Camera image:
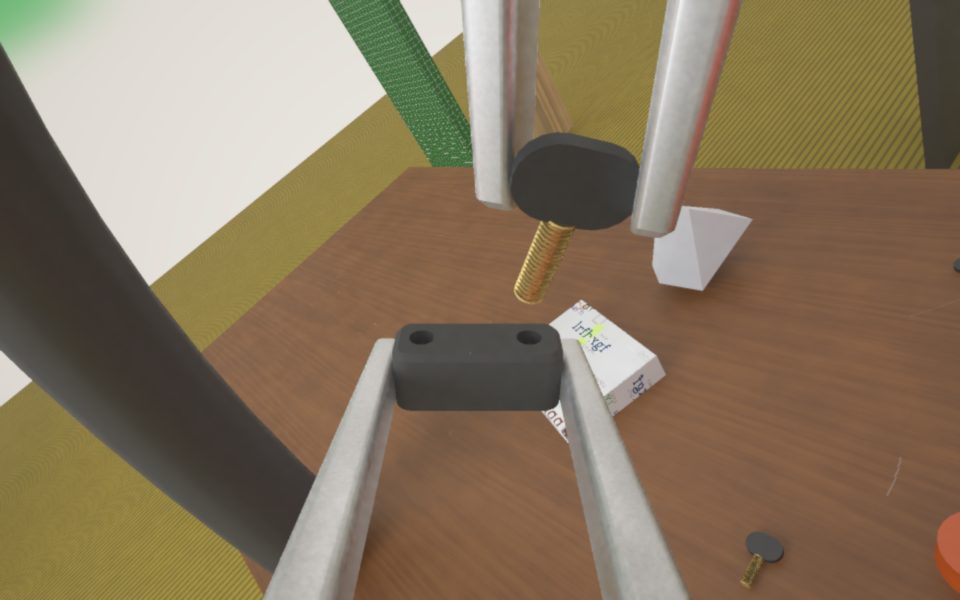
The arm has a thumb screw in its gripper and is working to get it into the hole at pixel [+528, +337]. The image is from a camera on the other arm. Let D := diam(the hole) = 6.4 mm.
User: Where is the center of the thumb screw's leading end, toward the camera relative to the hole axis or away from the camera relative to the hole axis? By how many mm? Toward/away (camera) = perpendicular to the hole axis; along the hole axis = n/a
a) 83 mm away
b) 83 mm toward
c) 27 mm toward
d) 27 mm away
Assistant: c

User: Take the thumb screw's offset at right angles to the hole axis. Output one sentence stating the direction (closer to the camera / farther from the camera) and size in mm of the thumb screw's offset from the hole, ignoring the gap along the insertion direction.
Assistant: The thumb screw is 27 mm closer to the camera.

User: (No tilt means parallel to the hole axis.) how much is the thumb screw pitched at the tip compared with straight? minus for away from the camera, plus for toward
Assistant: -14°

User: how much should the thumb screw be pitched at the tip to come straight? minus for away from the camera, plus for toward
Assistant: +14°
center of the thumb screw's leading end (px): [528, 293]
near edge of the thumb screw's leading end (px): [526, 304]
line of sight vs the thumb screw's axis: 47°
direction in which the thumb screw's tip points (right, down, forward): [-0.23, 0.68, 0.70]
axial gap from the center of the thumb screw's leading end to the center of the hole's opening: 28 mm
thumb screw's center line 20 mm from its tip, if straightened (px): [533, 191]
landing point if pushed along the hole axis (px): [522, 409]
